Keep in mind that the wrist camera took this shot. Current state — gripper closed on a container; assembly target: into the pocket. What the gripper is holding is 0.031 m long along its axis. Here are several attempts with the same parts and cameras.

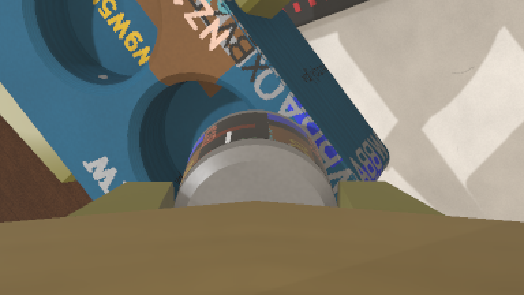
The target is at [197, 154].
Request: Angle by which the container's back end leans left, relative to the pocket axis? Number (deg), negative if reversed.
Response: -22

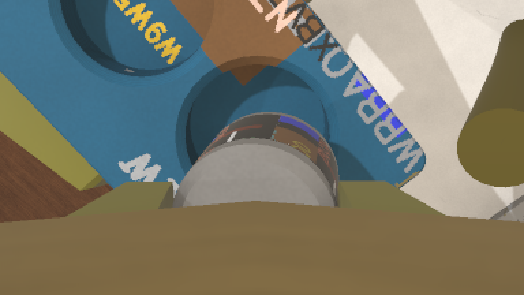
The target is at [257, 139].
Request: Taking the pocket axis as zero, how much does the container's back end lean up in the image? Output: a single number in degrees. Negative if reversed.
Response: 0
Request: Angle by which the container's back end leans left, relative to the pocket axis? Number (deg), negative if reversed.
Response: 7

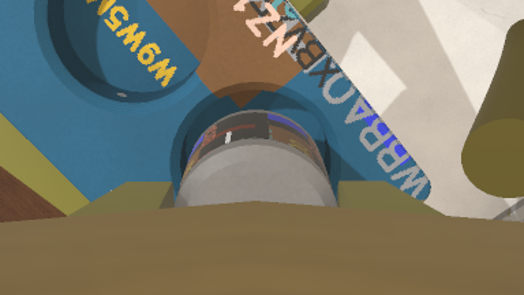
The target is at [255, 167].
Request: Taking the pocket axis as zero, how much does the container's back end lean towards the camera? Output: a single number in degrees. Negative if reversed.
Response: 0
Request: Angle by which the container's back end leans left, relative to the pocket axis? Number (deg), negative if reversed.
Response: 0

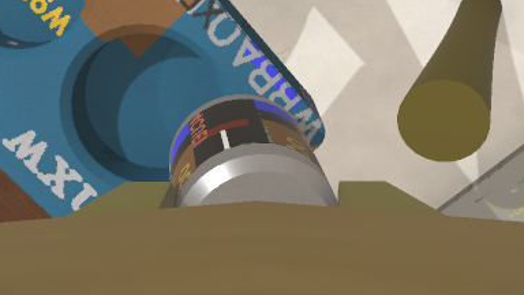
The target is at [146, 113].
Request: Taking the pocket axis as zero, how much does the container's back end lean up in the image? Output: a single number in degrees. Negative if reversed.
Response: -10
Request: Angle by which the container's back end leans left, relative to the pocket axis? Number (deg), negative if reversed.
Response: -8

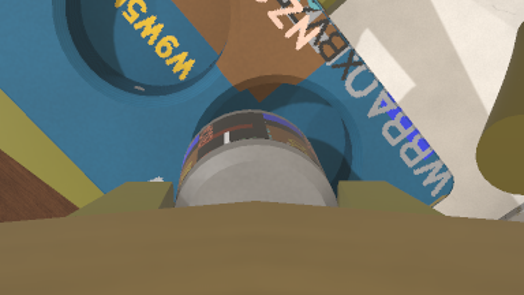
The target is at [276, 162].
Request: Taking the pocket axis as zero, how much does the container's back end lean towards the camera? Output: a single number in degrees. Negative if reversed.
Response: 0
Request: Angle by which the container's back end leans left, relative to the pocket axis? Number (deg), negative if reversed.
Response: -3

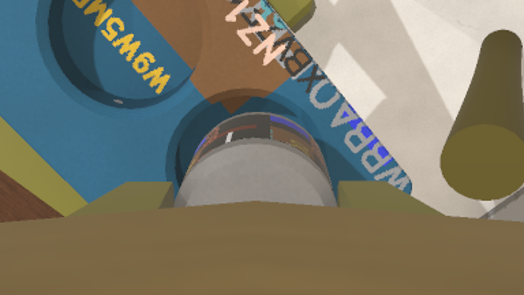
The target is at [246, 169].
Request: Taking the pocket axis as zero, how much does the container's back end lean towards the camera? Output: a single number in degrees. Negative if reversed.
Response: 0
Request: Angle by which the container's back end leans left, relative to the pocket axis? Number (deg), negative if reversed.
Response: 3

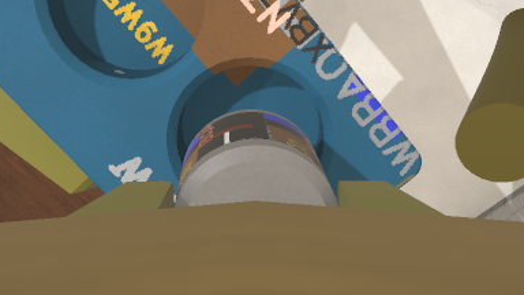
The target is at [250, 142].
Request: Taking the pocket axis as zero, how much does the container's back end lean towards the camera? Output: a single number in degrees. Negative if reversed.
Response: 0
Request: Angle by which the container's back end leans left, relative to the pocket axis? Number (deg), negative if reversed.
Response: -2
